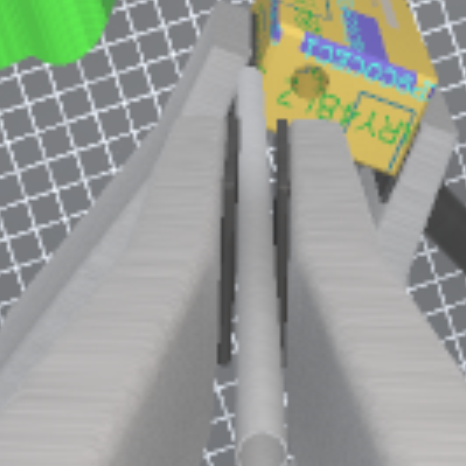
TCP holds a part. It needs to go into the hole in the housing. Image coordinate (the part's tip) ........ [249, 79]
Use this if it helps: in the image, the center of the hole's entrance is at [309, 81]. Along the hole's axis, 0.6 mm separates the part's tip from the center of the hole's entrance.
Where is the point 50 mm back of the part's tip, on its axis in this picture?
[255, 256]
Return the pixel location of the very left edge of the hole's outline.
[290, 82]
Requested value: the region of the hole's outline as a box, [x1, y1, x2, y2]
[290, 64, 328, 99]
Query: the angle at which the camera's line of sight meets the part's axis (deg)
23.7°
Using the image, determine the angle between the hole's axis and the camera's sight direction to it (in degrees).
30.0°
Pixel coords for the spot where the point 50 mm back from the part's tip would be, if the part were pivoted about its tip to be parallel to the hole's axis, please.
[245, 297]
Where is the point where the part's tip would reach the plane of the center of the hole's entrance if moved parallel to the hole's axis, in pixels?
[249, 77]
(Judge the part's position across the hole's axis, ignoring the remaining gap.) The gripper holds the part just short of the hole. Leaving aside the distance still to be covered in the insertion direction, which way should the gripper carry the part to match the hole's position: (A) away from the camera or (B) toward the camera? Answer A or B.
A
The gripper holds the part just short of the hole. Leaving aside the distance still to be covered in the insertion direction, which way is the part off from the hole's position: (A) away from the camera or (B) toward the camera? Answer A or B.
B
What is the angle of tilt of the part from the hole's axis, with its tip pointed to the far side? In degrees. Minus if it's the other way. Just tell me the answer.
5.9
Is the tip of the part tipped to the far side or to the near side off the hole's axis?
Far side
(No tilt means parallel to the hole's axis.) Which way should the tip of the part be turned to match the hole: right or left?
Right
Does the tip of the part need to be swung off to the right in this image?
Yes.
